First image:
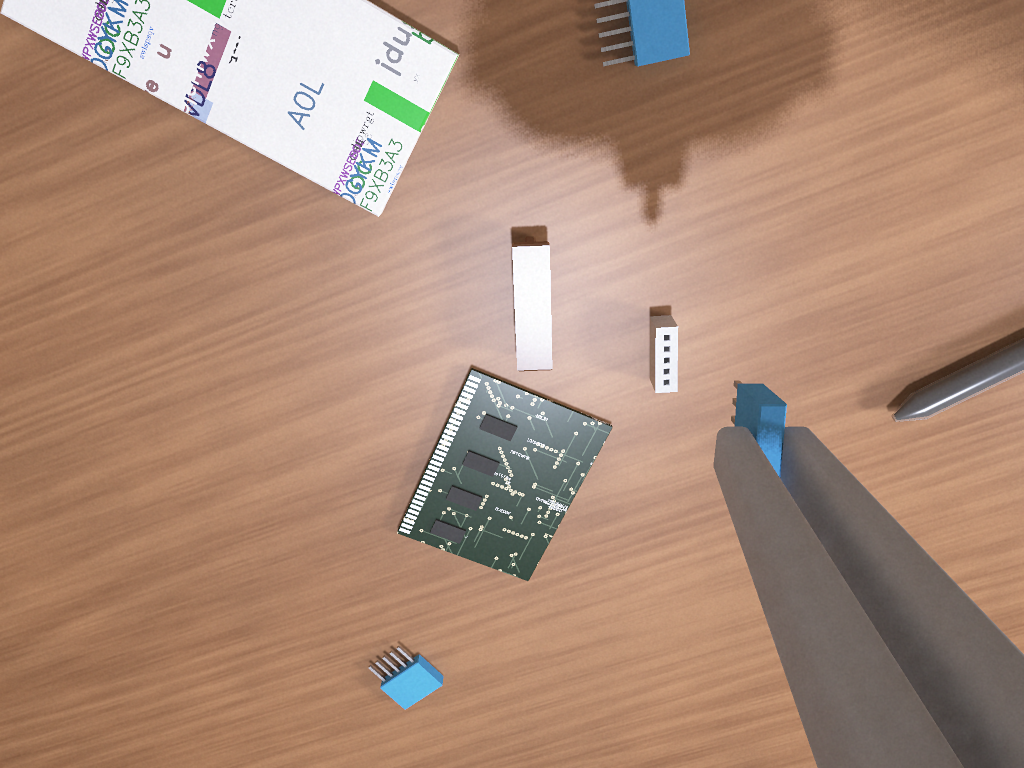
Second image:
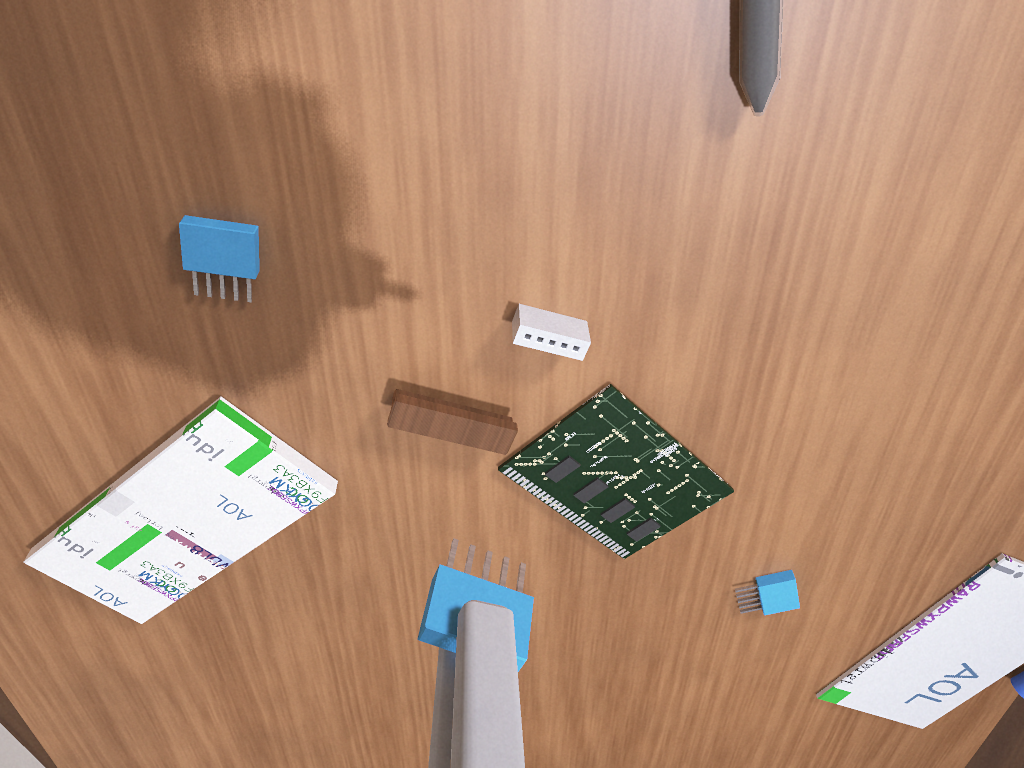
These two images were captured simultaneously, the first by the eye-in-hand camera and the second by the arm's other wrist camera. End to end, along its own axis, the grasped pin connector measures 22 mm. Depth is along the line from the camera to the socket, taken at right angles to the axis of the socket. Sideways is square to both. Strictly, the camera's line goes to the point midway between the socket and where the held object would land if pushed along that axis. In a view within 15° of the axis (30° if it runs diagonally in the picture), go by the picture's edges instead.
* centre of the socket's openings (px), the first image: (666,360)
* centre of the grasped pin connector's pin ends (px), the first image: (733,418)
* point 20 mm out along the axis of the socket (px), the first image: (680,387)
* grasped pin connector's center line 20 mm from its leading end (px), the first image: (764,453)
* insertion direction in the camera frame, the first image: [0.00, -0.39, 0.92]
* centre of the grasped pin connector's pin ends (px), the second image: (489,552)
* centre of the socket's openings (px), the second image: (552,343)
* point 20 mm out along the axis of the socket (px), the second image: (557,388)
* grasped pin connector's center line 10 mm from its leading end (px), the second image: (481,593)
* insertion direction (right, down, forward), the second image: [-0.03, -0.61, 0.79]
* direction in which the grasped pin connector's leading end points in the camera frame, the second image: [0.11, -0.58, 0.81]
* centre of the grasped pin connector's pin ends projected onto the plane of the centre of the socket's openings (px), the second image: (488,330)
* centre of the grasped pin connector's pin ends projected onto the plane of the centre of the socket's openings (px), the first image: (663,301)

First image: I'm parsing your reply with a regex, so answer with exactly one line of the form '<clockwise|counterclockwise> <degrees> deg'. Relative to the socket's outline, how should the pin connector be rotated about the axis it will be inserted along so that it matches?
counterclockwise 4 deg

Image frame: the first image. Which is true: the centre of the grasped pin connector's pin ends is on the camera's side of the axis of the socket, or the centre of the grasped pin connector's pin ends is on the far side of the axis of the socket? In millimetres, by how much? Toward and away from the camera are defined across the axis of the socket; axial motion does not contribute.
camera's side, 16 mm

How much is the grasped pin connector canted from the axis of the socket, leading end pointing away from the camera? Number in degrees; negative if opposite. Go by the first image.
7

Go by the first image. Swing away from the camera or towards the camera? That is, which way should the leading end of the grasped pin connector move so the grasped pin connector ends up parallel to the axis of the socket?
towards

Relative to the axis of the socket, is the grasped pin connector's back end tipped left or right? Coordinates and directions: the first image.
right

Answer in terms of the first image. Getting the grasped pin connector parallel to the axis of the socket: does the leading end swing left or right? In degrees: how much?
right, 4°
